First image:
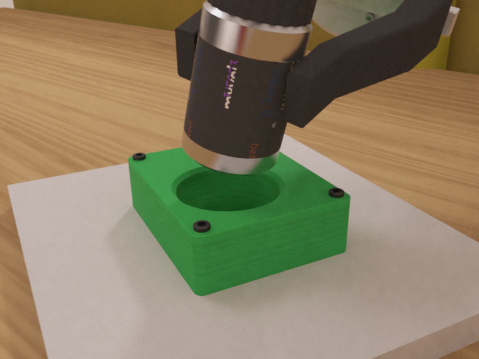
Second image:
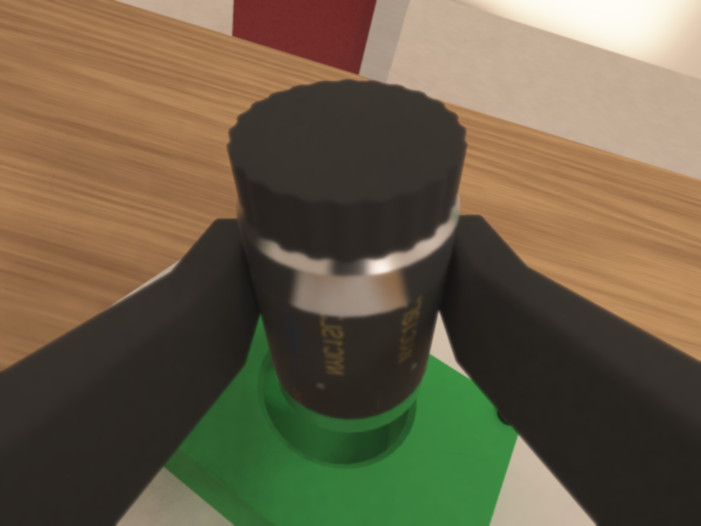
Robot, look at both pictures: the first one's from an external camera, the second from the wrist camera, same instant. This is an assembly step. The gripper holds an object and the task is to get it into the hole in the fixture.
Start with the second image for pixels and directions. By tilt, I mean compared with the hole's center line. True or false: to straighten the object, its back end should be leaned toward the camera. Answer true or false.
false

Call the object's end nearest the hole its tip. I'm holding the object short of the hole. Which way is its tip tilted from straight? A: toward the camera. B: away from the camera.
B

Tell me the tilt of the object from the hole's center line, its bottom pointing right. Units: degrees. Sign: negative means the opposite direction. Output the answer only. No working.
12

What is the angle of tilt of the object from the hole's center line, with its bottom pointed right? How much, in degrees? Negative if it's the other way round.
12

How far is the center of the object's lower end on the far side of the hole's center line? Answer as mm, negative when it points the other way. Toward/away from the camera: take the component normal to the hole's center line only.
-1.3

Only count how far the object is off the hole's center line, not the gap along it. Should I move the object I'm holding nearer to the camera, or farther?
I should move it farther.
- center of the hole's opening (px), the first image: (228, 185)
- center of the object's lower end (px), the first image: (228, 152)
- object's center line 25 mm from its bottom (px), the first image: (239, 101)
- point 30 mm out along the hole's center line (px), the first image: (226, 122)
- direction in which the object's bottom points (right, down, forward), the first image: [-0.20, 0.84, 0.50]
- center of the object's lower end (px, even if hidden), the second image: (350, 363)
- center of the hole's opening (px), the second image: (339, 385)
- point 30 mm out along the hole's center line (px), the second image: (362, 330)
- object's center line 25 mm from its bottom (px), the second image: (349, 310)
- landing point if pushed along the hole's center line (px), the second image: (339, 389)
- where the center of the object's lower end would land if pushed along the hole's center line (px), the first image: (229, 183)
